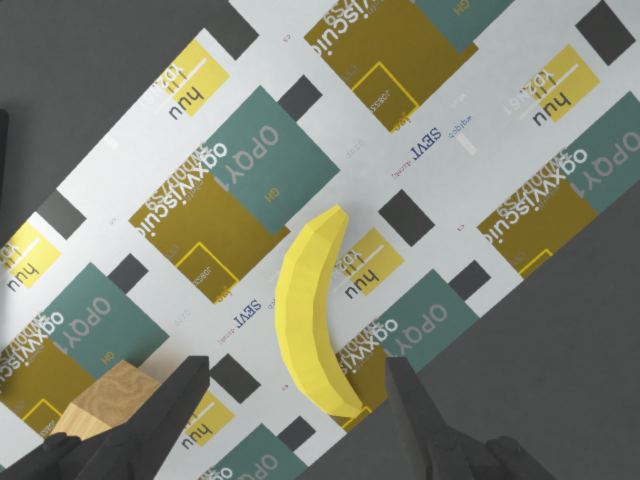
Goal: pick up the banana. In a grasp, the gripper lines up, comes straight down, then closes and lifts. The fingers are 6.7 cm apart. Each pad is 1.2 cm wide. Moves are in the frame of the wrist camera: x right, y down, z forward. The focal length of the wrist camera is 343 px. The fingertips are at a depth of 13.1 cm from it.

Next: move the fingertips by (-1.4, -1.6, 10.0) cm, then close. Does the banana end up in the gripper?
Yes
